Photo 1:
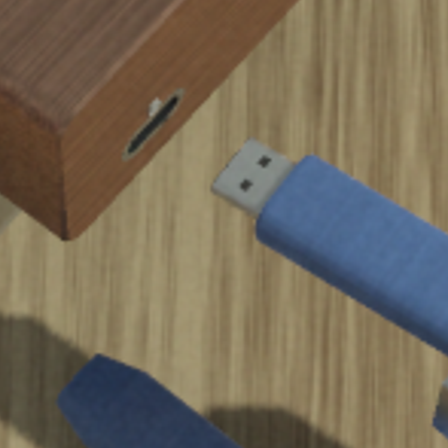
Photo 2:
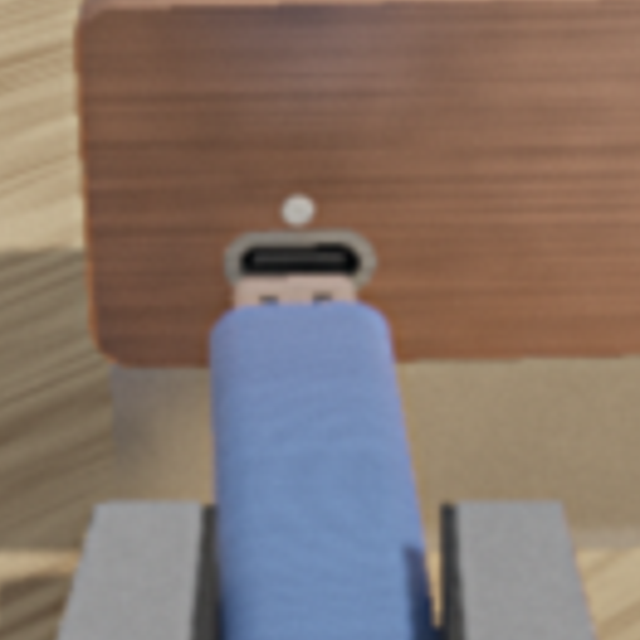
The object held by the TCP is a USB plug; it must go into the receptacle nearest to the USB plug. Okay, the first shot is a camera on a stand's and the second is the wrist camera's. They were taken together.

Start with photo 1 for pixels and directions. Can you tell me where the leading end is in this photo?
(230, 164)
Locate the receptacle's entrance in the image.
(153, 124)
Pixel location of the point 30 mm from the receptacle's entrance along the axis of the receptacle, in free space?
(359, 275)
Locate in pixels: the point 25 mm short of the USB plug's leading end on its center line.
(416, 276)
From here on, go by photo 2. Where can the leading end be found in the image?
(293, 292)
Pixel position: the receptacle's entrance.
(299, 263)
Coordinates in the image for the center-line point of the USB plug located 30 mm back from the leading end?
(319, 544)
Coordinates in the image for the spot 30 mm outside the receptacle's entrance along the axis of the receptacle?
(290, 514)
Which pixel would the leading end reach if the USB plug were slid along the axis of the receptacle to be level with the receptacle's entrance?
(296, 209)
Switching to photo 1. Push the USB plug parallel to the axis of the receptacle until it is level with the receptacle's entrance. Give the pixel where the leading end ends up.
(152, 106)
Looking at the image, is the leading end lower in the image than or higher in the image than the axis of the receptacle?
Higher
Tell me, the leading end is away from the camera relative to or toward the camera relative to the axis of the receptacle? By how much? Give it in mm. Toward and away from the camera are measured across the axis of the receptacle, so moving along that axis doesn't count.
Toward, 4.1 mm
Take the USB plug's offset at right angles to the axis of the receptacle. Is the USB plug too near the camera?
Yes
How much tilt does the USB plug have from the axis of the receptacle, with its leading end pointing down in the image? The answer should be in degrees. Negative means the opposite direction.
5
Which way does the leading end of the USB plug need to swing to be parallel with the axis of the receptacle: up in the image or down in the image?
Up
